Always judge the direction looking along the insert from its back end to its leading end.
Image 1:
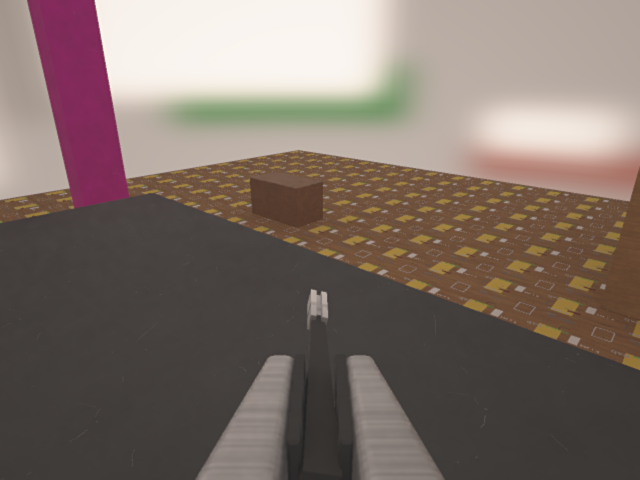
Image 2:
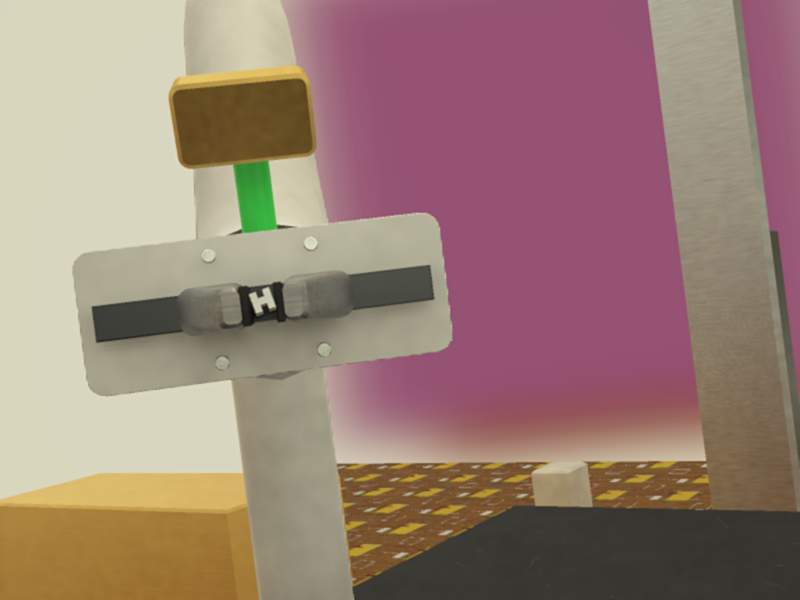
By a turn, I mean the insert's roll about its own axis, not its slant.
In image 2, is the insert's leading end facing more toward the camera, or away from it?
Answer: Toward

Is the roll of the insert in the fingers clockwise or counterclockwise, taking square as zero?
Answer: Clockwise
